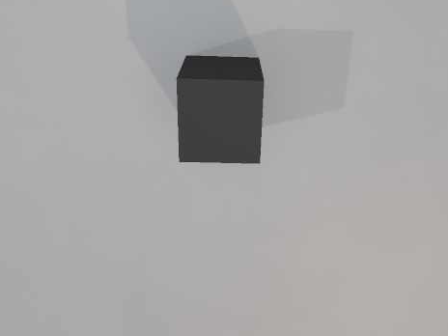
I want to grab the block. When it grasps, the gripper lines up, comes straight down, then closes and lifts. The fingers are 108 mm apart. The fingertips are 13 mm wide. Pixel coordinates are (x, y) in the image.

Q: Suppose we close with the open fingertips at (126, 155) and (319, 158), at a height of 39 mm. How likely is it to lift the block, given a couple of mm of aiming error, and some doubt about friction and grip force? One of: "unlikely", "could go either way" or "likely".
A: could go either way
